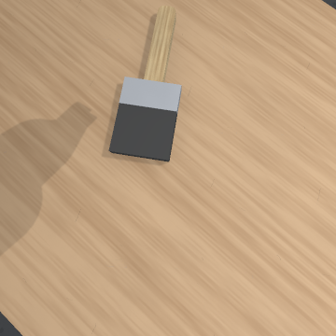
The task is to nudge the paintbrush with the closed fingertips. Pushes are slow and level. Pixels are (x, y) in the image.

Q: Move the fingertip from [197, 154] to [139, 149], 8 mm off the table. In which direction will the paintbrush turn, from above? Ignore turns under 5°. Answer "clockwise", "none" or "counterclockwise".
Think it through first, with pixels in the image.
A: In the image, it goes mostly left.
The center of mass is at [152, 92].
The push's line passes below the center of mass.
Pushing left, below the center of mass, turns it clockwise.
Answer: clockwise
